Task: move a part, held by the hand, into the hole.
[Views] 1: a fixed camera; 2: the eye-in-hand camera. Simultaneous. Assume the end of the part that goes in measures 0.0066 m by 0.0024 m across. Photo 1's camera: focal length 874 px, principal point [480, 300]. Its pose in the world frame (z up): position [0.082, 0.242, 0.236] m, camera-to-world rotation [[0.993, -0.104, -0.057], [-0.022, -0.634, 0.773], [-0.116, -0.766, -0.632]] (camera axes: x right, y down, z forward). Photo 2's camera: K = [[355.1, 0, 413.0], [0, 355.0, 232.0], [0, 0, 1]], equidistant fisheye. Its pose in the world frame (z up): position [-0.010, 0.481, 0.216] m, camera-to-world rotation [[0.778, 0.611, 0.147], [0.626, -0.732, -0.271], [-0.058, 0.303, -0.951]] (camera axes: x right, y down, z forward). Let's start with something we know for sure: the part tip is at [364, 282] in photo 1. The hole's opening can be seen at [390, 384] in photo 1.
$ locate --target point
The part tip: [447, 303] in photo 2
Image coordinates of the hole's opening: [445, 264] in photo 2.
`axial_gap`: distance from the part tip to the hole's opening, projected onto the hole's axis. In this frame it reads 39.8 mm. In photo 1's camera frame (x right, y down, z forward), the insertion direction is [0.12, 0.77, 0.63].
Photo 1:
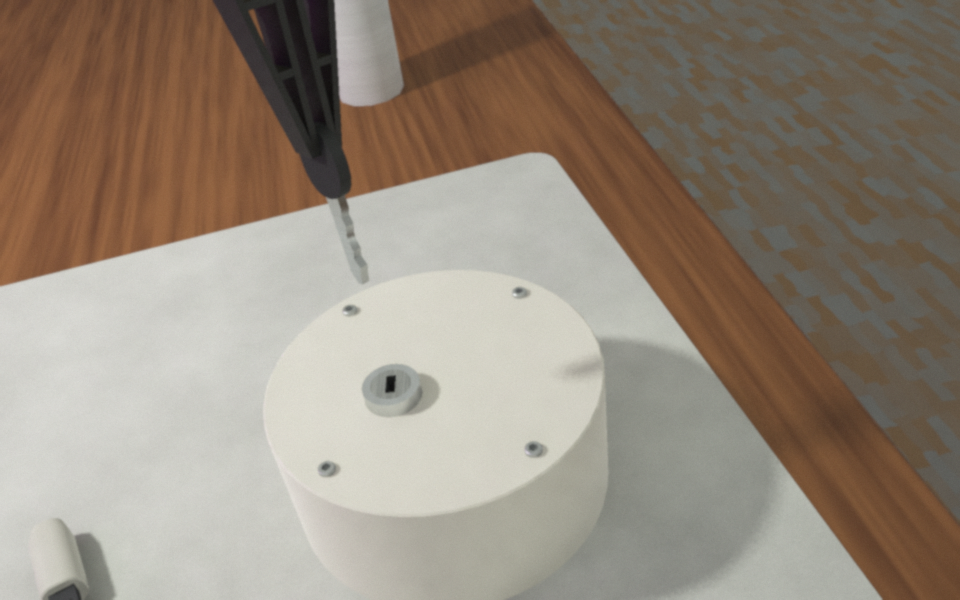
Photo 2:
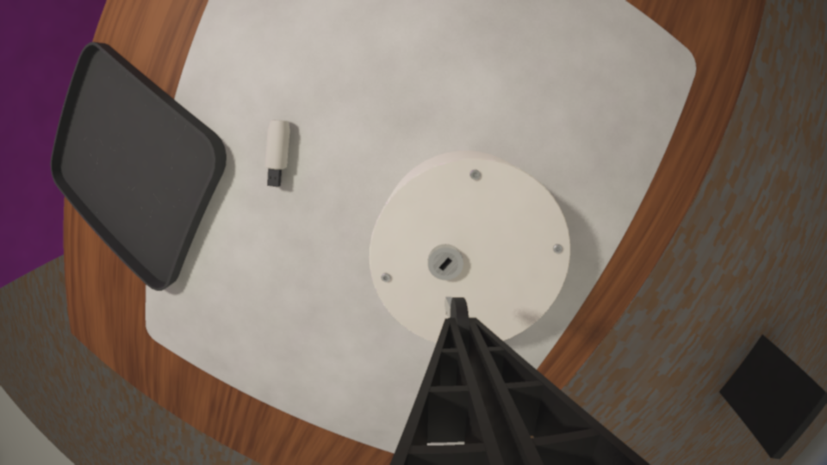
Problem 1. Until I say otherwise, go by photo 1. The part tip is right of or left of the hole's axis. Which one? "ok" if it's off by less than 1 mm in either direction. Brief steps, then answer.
Tip at [364, 282], hole at [390, 384]
Gap along the axis ≈ 39.8 mm
Pushed straight in, it lands at [390, 384]
Its miss has a component of 0.3 px left
Scale that way ≈ 3.33 px/mm
Offset = 0.3 / 3.33 = 0.1 mm
=> ok

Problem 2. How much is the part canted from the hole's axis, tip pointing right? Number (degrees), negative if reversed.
4

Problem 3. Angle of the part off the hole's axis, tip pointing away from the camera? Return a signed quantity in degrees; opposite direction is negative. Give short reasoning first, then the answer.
If it were straight, the part would be seen about 53° from end-on
It's seen about 69° from end-on
Its rear end leans 69 - 53 = 16° farther from the camera, so its tip points closer to the camera
=> -16

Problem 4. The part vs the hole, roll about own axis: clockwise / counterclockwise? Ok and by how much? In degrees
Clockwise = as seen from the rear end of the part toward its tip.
39° counterclockwise

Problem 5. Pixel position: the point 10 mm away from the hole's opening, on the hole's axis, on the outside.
[384, 360]

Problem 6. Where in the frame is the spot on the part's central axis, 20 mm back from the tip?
[341, 215]

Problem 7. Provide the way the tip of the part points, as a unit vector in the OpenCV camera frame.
[0.24, 0.88, 0.41]

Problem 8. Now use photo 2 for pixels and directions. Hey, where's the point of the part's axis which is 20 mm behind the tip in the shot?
[453, 316]

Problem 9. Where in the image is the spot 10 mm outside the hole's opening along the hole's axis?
[446, 272]

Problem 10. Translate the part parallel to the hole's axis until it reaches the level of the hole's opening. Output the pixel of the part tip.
[445, 264]

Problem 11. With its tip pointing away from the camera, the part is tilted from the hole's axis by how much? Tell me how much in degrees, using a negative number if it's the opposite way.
15

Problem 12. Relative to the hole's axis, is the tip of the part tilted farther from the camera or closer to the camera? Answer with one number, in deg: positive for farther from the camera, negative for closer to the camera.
15
